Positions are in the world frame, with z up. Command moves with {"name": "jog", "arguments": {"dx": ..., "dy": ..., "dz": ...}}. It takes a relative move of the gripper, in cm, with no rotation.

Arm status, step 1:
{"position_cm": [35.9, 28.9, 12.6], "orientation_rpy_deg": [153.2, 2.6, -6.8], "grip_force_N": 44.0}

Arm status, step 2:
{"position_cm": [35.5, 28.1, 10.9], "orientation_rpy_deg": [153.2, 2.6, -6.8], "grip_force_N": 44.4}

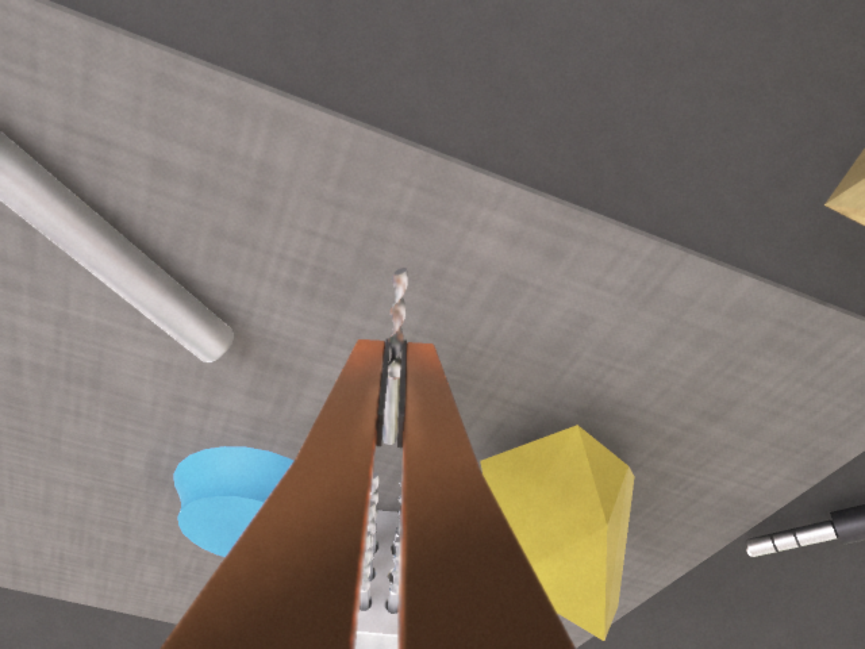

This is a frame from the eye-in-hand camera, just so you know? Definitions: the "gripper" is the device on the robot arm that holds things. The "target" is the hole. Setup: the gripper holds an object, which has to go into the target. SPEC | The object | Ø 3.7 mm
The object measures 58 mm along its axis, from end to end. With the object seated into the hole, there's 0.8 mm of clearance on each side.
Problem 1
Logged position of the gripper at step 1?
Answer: [35.9, 28.9, 12.6]
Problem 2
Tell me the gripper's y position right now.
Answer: 28.1 cm
